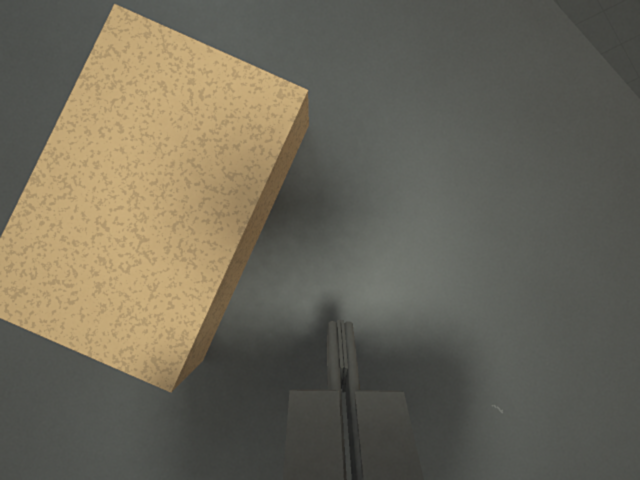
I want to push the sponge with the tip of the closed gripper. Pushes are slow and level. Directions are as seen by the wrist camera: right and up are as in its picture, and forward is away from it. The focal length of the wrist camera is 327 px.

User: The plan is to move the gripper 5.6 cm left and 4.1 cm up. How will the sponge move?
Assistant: It slides along with almost no turn.

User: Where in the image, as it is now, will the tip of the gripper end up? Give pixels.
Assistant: [178, 214]

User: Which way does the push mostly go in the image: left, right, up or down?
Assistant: left

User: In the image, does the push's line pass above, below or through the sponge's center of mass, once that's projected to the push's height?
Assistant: Through it

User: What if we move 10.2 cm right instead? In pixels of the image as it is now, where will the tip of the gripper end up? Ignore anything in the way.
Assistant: [633, 332]

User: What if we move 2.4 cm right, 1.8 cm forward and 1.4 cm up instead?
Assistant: [395, 286]

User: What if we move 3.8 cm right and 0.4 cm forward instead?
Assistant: [445, 329]

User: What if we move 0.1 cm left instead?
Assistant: [337, 332]
